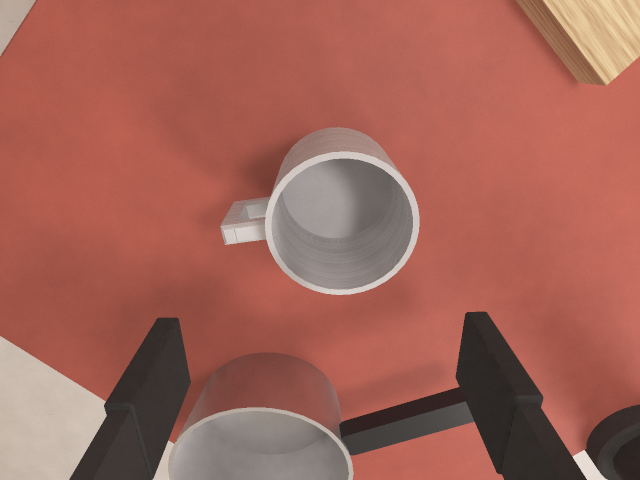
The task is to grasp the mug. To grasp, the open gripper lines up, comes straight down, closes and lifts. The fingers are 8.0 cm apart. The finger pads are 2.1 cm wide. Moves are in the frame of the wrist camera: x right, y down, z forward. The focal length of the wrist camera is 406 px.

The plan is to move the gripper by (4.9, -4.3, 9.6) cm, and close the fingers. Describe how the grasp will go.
The fingers miss it, and close on air.
